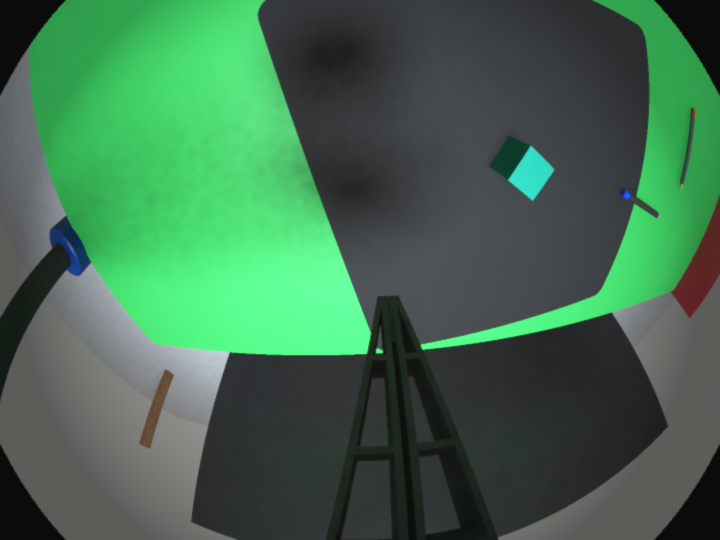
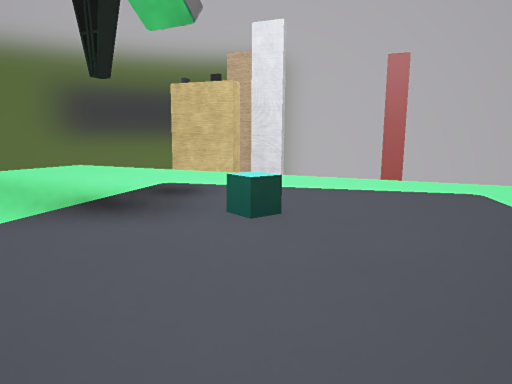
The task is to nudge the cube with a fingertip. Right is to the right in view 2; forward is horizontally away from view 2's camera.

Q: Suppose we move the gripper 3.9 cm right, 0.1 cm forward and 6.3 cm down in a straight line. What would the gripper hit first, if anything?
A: Nothing
